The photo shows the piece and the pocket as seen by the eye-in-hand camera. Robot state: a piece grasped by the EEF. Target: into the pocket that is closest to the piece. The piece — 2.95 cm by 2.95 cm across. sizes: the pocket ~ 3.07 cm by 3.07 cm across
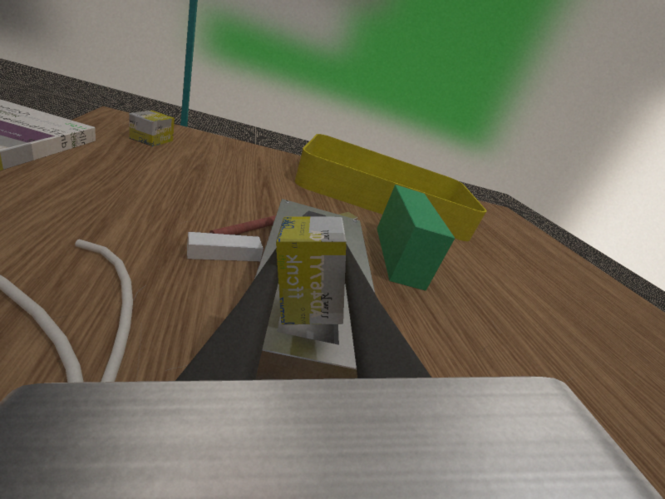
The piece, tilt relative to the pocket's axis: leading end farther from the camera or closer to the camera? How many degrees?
closer, 2°
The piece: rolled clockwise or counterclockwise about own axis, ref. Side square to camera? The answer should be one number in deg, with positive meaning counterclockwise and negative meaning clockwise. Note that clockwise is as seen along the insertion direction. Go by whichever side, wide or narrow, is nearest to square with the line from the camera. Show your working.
Across its leading end, its midline runs from [286, 307] to [339, 307]
Square to the camera, that would run from [286, 308] to [339, 306]
So it's rolled about 2° clockwise
Answer: -2
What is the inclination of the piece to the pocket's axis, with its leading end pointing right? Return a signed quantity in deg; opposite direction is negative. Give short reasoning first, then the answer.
Leading end at [313, 307]
30 mm back along its center line: [312, 255]
If it were straight, that would be at [329, 260]
The difference has a component of 18.1 px left
At about 2.1 px/mm, that's 18.1 / 2.1 = 8.6 mm
Its top leans asin(8.6 / 30) = 17° that way, so its leading end points right
Answer: 17
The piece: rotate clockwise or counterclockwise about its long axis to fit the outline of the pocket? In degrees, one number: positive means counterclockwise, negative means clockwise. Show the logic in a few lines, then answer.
Across its leading end, its midline runs from [286, 307] to [339, 307]
Matched to the pocket, that would run from [286, 307] to [339, 307]
So it's rolled about 0°
Answer: 0
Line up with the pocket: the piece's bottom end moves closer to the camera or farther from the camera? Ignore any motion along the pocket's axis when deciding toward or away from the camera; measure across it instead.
closer
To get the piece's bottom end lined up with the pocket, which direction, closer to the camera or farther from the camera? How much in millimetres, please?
closer, 1.8 mm
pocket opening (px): [310, 316]
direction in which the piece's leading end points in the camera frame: [-0.01, 0.90, 0.43]
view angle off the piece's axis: 55°
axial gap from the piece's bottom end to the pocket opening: 5.1 mm
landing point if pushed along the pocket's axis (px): [310, 314]
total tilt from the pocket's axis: 17°
